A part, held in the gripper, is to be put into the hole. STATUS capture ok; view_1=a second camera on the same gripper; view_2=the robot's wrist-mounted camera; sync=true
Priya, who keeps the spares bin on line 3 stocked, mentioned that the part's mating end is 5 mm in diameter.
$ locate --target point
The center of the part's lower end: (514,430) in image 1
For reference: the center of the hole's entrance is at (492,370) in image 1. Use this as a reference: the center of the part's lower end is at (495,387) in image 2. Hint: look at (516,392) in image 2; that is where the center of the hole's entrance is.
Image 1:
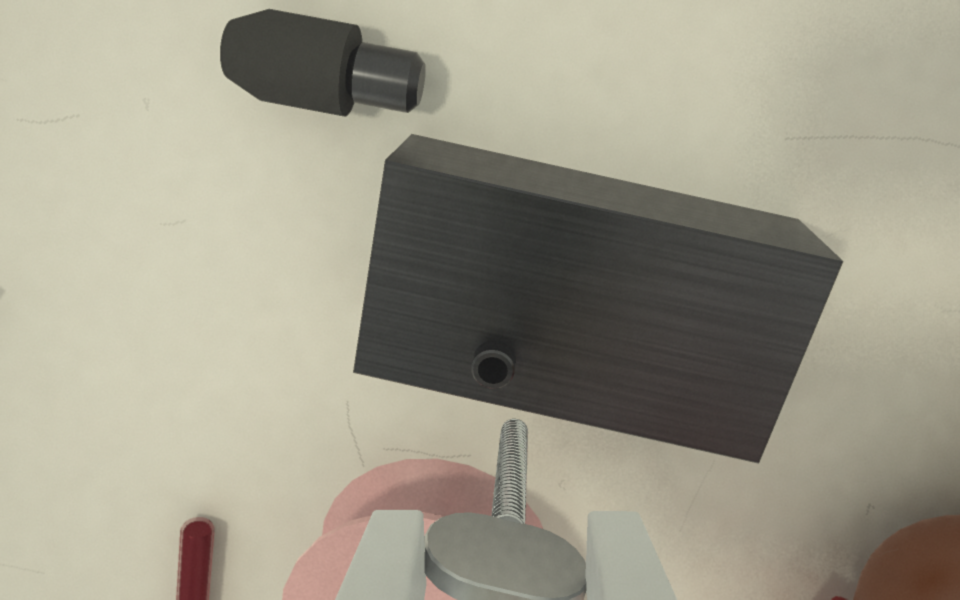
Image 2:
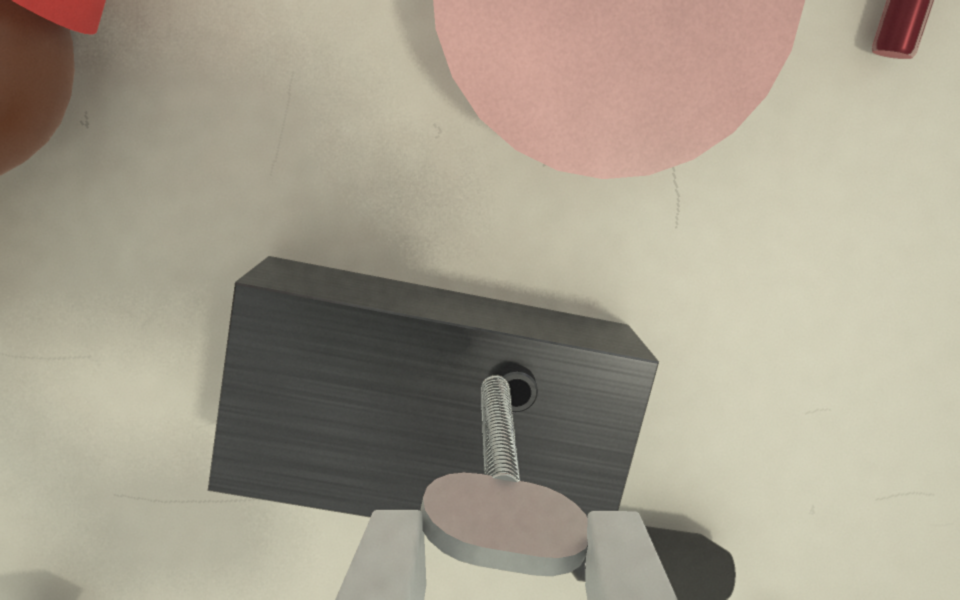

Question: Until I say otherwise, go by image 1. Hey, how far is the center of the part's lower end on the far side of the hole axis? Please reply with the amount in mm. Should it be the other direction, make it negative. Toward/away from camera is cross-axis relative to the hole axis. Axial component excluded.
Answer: 5.1
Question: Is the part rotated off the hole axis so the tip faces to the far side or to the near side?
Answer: Far side
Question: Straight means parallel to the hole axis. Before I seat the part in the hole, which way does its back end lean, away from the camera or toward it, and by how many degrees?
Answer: Toward the camera, by 6.0 degrees.
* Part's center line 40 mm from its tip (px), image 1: (504,571)
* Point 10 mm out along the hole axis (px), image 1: (488,396)
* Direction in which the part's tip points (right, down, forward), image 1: [0.08, -0.28, 0.96]
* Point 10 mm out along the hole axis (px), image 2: (521,413)
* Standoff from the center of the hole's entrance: 11.8 mm
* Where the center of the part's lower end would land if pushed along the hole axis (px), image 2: (491,365)
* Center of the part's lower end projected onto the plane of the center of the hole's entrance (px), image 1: (517,397)
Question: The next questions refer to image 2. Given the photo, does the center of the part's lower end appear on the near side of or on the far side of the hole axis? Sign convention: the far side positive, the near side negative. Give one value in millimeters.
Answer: -6.4
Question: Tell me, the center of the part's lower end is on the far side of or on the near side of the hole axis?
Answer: Near side
